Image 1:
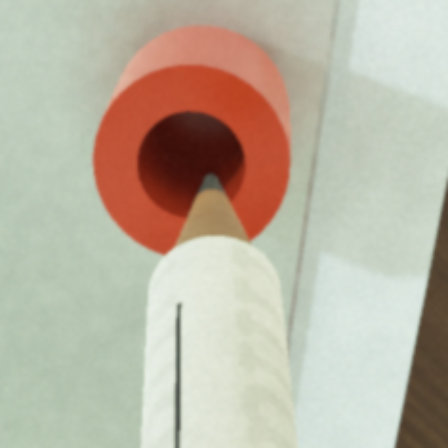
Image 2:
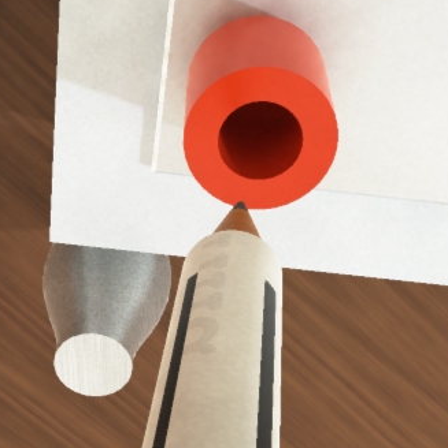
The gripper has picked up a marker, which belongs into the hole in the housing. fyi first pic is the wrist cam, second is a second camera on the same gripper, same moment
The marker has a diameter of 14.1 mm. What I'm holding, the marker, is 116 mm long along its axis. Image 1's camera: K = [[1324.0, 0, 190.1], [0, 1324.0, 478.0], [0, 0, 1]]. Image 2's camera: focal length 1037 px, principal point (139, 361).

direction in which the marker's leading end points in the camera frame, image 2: [0.13, -0.48, 0.87]

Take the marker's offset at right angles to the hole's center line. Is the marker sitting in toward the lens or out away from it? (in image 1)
in
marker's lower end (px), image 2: (240, 205)
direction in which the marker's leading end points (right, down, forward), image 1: [0.00, -0.61, 0.79]
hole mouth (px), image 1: (191, 165)

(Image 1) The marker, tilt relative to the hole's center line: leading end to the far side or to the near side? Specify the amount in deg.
7 deg to the near side

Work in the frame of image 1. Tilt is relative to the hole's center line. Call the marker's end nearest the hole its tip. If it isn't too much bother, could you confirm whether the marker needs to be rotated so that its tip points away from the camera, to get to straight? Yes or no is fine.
Yes
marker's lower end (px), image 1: (211, 179)
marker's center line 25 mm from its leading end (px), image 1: (214, 277)
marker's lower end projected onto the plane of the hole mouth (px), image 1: (217, 141)
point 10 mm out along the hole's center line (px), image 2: (262, 166)
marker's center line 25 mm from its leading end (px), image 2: (233, 265)
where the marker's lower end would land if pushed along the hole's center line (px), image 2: (239, 158)
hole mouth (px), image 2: (260, 141)
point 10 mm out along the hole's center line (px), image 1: (186, 188)

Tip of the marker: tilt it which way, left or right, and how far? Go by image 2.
3° to the left
